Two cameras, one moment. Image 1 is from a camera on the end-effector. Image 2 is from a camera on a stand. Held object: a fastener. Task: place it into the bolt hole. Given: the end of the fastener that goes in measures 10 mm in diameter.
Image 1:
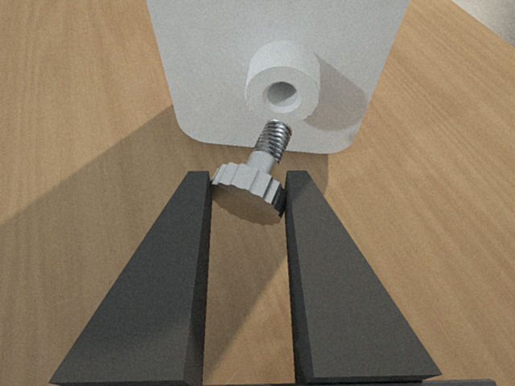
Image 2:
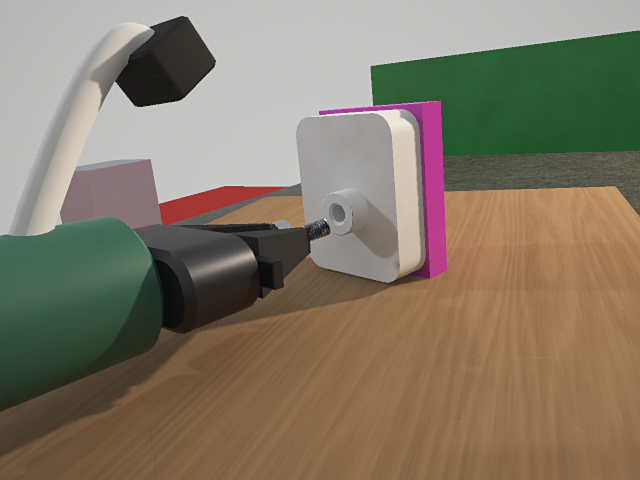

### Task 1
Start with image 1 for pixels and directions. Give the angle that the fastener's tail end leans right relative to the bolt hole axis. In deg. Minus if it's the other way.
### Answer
-16

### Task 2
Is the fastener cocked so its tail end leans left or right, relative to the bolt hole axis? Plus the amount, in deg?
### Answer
Left, 16 degrees

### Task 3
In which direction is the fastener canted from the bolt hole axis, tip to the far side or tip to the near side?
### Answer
Near side

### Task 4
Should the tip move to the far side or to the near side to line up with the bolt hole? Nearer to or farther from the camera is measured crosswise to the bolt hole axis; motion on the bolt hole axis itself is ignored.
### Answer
Near side

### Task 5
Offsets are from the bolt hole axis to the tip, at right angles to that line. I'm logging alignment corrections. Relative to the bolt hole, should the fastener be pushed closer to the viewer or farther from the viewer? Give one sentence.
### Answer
It should be pushed closer to the viewer.
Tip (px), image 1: [279, 128]
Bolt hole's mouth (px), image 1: [281, 97]
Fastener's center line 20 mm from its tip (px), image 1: [257, 176]
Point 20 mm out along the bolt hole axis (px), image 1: [277, 141]
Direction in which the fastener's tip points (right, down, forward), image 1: [0.37, -0.83, 0.41]
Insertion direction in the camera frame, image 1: [0.11, -0.83, 0.54]
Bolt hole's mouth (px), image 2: [336, 214]
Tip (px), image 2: [326, 226]
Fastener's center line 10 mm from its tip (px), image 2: [311, 232]
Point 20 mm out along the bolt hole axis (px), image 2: [311, 221]
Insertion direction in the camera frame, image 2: [0.73, -0.24, 0.64]
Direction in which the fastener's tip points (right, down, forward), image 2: [0.87, -0.31, 0.39]
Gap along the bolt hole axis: 0.0092 m
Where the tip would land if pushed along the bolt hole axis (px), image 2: [337, 223]
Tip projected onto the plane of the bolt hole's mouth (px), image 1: [281, 109]
